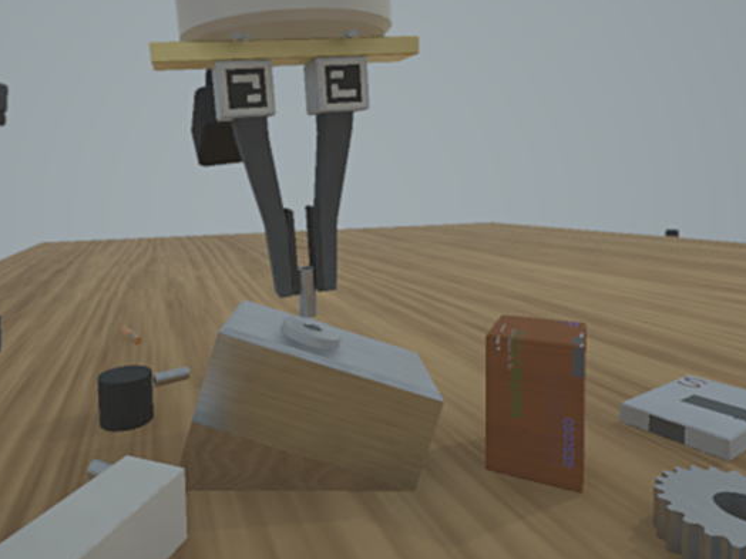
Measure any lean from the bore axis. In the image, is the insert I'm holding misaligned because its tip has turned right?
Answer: Yes
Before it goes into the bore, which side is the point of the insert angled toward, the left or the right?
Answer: It's angled toward the right.
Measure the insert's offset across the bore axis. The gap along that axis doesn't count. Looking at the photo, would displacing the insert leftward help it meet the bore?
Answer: No
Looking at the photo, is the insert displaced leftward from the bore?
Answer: Yes
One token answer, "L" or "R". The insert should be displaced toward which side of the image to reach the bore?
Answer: R
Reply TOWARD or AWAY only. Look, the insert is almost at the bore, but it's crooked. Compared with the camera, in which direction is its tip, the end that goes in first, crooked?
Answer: AWAY
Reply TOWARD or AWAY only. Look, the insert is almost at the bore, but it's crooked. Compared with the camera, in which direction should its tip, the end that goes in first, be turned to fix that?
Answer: TOWARD
